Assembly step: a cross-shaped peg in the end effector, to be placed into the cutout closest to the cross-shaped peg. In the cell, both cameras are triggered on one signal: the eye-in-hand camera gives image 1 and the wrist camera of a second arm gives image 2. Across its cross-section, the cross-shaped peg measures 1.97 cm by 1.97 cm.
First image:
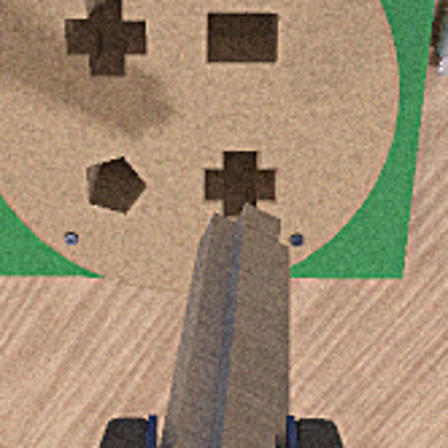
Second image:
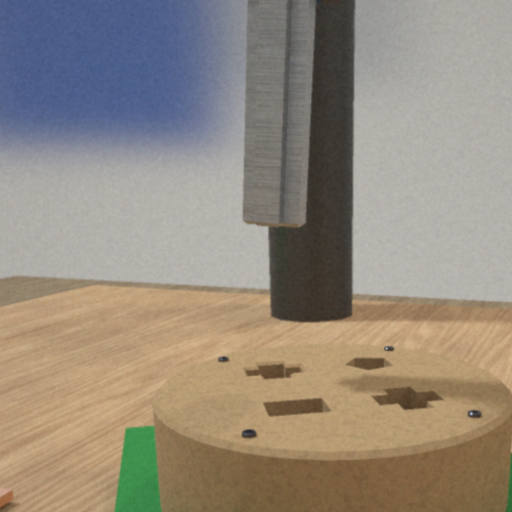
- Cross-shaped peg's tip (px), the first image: (244, 242)
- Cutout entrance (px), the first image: (239, 186)
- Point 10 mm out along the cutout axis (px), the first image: (240, 200)
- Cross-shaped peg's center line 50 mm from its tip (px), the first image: (233, 364)
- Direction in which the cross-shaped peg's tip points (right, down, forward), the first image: [0.07, -0.47, 0.88]
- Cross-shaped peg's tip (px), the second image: (274, 225)
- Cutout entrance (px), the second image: (274, 369)
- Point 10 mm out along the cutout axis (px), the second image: (273, 343)
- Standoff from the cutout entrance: 54.1 mm
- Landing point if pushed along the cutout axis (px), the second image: (278, 376)
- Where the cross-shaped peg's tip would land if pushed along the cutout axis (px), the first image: (241, 155)

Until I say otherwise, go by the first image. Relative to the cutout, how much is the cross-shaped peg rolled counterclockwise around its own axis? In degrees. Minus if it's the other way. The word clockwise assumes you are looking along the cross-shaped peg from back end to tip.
-25.3

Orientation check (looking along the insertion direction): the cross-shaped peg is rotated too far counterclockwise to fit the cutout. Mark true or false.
False

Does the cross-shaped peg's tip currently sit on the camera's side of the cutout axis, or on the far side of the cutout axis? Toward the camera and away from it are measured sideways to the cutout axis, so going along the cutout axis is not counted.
Camera's side

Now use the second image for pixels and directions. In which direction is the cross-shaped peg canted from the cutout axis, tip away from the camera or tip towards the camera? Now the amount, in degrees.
Towards, 0.3°

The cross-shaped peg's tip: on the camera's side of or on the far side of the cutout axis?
Camera's side

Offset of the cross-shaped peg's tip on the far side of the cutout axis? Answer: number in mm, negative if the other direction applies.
-9.6
